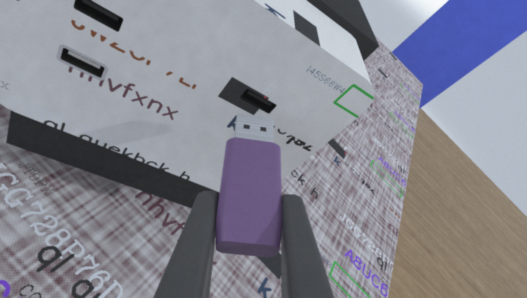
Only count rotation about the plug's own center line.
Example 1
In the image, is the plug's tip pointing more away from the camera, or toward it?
away

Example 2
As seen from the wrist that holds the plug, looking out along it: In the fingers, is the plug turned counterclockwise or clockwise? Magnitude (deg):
clockwise, 8°
